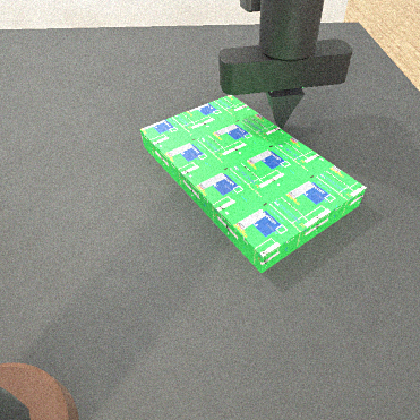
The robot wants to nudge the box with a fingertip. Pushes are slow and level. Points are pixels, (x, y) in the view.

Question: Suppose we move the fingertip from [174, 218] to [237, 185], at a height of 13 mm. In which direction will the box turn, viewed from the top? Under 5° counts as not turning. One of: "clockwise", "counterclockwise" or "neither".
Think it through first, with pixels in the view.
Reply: In the view, it goes mostly right.
The center of mass is at [242, 165].
The push's line passes below the center of mass.
Pushing right, below the center of mass, turns it counterclockwise.
Answer: counterclockwise
